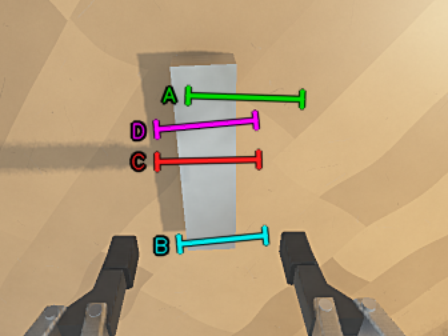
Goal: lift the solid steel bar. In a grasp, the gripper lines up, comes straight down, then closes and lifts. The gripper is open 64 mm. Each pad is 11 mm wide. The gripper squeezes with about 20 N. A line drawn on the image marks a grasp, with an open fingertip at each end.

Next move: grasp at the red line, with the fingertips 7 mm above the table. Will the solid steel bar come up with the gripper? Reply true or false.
true
